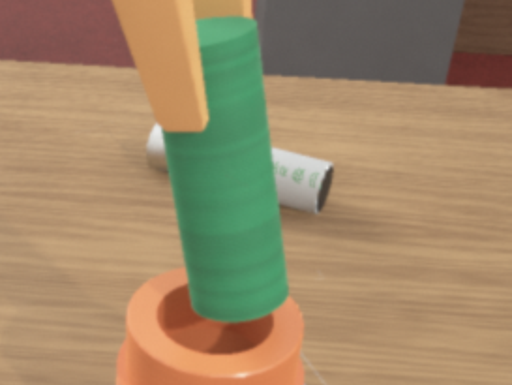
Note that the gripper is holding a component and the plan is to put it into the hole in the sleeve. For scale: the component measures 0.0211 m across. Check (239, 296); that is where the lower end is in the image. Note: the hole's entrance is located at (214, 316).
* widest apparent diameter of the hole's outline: 118 px
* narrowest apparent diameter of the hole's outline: 73 px
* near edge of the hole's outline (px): (210, 354)
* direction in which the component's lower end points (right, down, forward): [0.19, 0.88, 0.44]
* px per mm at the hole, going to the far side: 2.9
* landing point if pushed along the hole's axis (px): (238, 310)
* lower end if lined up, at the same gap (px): (216, 302)
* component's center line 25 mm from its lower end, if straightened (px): (250, 198)

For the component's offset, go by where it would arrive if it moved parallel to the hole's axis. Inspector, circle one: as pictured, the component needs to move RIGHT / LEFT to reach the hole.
Left

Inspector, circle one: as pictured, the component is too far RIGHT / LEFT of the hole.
Right

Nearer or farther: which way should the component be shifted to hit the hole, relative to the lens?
Nearer

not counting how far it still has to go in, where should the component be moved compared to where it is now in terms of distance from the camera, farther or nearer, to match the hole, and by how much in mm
nearer, 3 mm

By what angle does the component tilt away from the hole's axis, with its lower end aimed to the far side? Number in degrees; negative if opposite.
-8

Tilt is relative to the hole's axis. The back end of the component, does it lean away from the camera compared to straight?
Yes

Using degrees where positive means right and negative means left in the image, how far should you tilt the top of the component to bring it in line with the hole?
13°

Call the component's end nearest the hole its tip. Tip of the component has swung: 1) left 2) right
2
